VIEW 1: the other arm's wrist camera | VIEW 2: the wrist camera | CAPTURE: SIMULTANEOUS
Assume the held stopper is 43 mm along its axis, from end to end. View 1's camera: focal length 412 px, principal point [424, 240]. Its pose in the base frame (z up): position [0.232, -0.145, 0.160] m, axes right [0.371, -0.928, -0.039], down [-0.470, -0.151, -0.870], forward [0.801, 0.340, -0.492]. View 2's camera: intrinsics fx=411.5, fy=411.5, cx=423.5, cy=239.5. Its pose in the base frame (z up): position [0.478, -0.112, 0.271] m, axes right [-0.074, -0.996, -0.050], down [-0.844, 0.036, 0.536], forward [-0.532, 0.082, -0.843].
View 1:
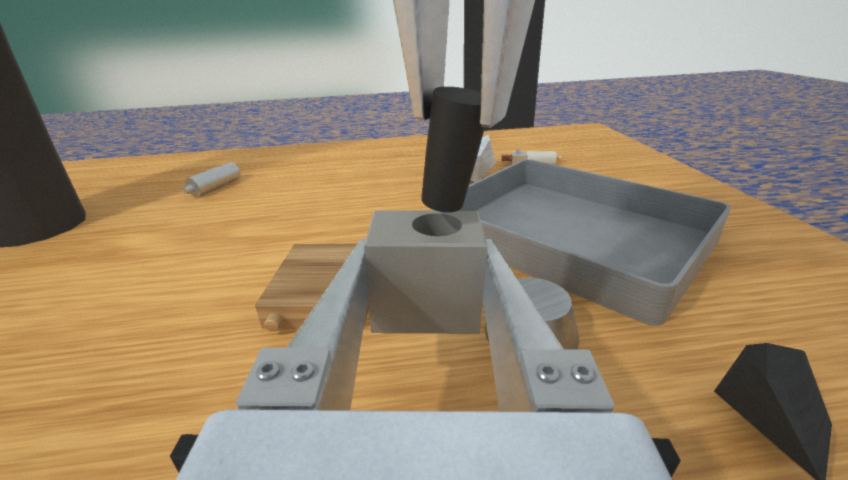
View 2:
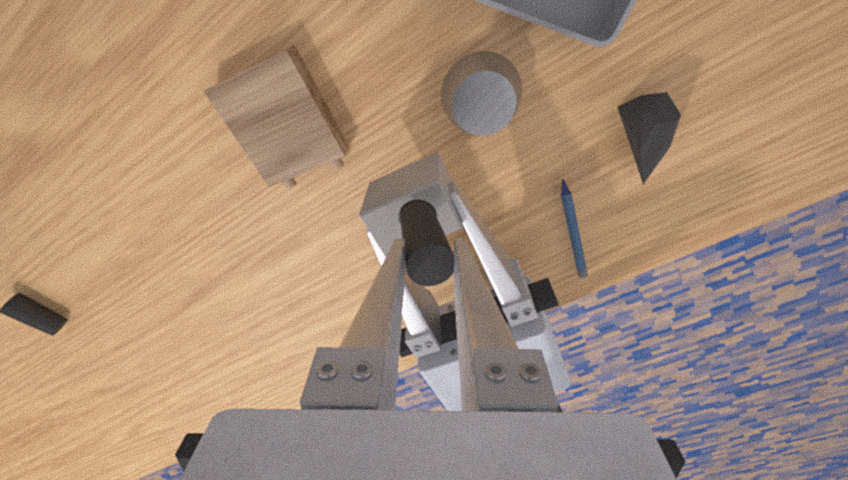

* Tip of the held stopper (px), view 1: [442, 201]
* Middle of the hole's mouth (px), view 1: [436, 224]
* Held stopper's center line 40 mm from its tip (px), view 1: [460, 104]
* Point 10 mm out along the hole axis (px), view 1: [437, 202]
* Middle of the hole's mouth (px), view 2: [417, 217]
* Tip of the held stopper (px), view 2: [417, 216]
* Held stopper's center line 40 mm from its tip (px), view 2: [430, 262]
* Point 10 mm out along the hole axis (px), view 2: [417, 226]
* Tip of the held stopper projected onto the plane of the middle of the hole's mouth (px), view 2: [417, 209]
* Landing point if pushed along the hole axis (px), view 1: [441, 219]
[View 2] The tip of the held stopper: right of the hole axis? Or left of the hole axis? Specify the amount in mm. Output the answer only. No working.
Left, 0.3 mm
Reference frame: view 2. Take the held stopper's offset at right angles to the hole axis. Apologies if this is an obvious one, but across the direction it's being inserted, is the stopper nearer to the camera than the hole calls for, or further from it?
nearer
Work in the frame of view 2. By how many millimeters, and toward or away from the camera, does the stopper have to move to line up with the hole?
4.8 mm away from the camera.
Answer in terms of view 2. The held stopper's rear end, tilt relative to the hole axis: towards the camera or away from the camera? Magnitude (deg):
Away, 1 deg
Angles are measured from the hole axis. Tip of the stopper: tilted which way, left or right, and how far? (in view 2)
10° to the left
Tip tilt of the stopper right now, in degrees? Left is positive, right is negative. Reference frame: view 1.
+8°
